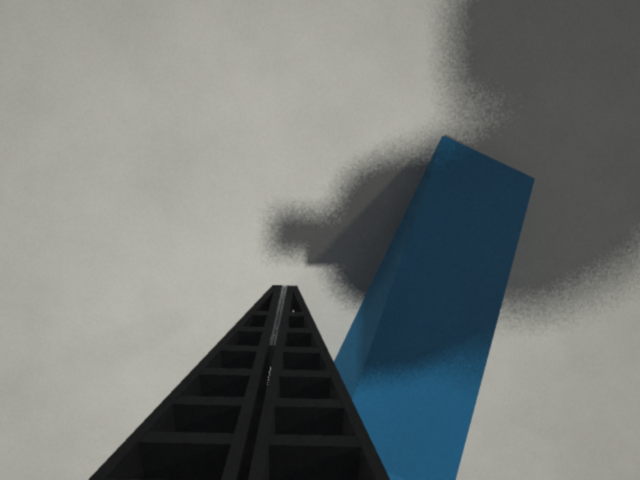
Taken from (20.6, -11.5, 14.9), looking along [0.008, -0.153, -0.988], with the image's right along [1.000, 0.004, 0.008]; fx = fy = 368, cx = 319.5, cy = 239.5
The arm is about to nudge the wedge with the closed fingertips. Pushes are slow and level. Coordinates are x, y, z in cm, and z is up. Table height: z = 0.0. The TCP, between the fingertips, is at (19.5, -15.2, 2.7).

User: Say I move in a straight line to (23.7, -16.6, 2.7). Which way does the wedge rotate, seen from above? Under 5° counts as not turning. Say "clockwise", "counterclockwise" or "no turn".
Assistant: no turn
